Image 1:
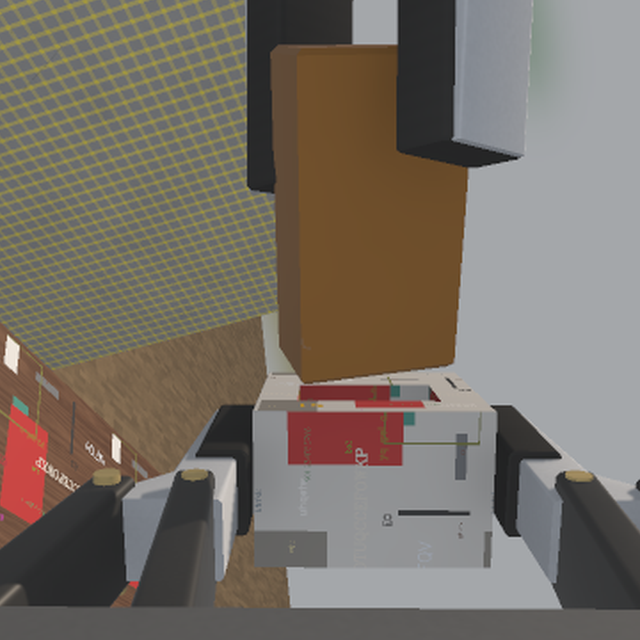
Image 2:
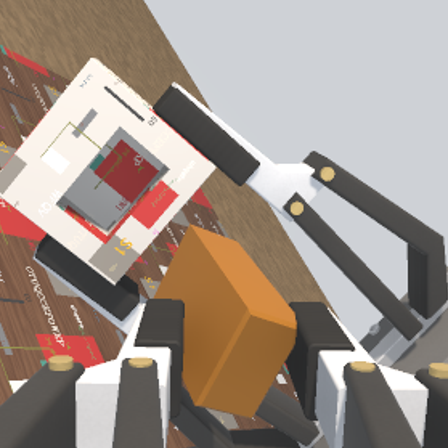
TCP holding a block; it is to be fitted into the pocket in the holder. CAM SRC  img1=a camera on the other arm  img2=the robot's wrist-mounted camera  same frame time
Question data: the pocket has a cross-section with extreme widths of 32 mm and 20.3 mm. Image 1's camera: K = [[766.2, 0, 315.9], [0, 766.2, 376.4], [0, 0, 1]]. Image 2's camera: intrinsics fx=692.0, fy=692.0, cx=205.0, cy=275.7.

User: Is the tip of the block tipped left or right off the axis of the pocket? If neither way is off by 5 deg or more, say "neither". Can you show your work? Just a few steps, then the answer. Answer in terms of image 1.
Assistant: Tip at [364, 359]
50 mm back along its center line: [370, 73]
If it were straight, that would be at [367, 79]
The difference has a component of 2.5 px right
At about 5.94 px/mm, that's 2.5 / 5.94 = 0.4 mm
Its tail end leans asin(0.4 / 50) = 0° that way
Final answer: neither

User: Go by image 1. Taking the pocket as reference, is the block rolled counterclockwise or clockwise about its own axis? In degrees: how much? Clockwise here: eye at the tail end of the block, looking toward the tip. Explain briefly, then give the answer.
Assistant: Across its tip, its midline runs from [295, 367] to [429, 351]
Matched to the pocket, that would run from [292, 359] to [435, 359]
So it's rolled about 16° counterclockwise
Final answer: Counterclockwise, 16 deg

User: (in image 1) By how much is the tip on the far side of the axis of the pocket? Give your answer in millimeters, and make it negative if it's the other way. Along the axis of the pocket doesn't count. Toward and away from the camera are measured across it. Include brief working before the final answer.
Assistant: Tip at [364, 359], pocket at [366, 392]
Gap along the axis ≈ 12.9 mm
Pushed straight in, it lands at [363, 426]
Its miss has a component of 33.7 px towards the camera
Scale that way ≈ 0.97 px/mm
Offset = 33.7 / 0.97 = 34.7 mm
Final answer: -34.7

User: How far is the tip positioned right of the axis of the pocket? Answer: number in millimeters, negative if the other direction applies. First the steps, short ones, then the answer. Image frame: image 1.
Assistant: Tip at [364, 359], pocket at [366, 392]
Gap along the axis ≈ 12.9 mm
Pushed straight in, it lands at [363, 426]
Its miss has a component of 2.9 px left
Scale that way ≈ 4.71 px/mm
Offset = 2.9 / 4.71 = 0.6 mm
Final answer: -0.6

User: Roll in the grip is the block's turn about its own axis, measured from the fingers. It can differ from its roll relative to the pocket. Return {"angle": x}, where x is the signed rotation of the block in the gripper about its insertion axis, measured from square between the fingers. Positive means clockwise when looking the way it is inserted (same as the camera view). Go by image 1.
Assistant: {"angle": 26}

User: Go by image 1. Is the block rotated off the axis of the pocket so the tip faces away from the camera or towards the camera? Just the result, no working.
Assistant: Away

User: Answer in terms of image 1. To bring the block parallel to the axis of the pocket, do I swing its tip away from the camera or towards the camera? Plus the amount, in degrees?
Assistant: Towards, 15 deg
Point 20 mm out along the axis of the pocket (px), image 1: [367, 307]
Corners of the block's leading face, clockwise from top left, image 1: [285, 352], [414, 337], [446, 366], [305, 384]
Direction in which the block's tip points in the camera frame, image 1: [0.01, 0.91, 0.42]
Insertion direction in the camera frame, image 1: [0.00, 0.99, 0.17]
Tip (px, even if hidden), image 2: [192, 271]
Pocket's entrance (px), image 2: [112, 186]
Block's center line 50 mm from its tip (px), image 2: [245, 359]
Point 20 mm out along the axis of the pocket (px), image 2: [110, 198]
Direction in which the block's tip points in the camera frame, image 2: [-0.28, -0.44, 0.85]
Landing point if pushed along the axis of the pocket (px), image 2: [189, 260]

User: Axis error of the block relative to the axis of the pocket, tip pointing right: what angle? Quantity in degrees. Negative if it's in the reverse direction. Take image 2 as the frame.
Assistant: -11

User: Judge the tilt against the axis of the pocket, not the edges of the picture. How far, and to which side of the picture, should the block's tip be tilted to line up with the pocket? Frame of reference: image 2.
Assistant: 11° to the right
